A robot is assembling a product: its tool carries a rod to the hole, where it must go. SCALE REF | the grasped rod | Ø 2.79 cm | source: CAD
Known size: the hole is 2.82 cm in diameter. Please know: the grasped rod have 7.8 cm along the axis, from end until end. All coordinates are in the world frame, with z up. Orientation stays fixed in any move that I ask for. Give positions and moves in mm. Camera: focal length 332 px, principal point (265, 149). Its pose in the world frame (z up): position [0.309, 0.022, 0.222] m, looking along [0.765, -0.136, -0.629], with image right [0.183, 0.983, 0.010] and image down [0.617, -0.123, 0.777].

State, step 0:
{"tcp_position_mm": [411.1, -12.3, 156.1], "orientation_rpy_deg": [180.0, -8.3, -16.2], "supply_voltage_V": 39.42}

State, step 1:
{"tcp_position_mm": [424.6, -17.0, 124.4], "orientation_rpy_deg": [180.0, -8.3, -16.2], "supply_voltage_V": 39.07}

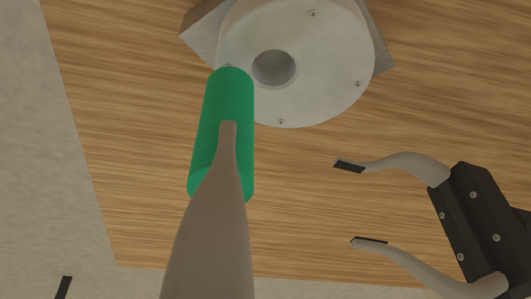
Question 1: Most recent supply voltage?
39.07 V
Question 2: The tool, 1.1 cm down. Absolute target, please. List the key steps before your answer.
Now at [424.6, -17.0, 124.4]
Move by [0.0, 0.0, -11.0]
x: 424.6 + 0.0 = 424.6
y: -17.0 + 0.0 = -17.0
z: 124.4 - 11.0 = 113.4
Final answer: [424.6, -17.0, 113.4]
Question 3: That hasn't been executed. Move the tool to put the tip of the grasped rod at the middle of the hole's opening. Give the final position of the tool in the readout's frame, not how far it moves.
[432.2, 8.0, 105.2]
